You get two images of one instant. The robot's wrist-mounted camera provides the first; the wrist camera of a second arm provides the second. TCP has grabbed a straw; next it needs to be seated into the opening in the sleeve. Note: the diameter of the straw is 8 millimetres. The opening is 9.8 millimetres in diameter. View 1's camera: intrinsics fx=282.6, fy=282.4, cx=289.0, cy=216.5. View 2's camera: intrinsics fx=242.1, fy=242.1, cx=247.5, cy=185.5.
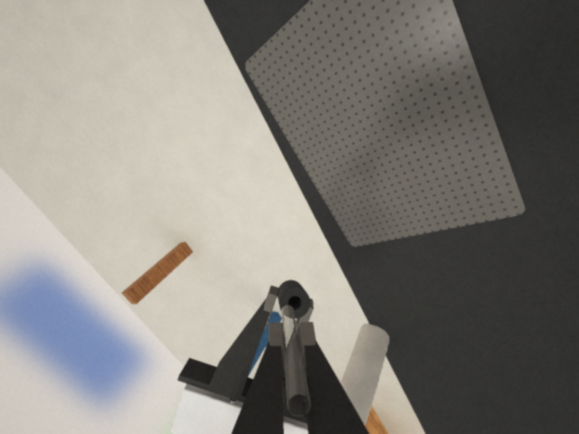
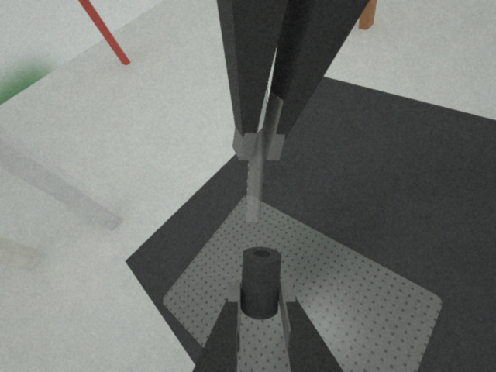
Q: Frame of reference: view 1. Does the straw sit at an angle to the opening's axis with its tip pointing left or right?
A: right

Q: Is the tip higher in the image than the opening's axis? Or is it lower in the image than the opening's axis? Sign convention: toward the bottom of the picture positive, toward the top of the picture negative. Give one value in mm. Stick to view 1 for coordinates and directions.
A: 0.5

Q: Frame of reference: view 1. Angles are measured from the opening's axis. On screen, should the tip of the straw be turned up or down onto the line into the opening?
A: down

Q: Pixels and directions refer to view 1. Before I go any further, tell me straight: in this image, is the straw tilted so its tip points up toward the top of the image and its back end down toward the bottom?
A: Yes
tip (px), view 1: [287, 311]
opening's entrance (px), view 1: [294, 302]
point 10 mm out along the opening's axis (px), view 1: [296, 306]
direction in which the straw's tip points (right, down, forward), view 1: [-0.05, -0.03, 1.00]
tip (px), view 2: [253, 219]
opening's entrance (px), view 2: [262, 253]
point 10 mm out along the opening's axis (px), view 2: [263, 236]
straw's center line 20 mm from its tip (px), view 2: [255, 184]
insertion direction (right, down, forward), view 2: [-0.05, 0.99, 0.11]
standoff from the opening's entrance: 20.4 mm
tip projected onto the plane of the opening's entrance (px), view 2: [251, 254]
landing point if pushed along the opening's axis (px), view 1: [285, 303]
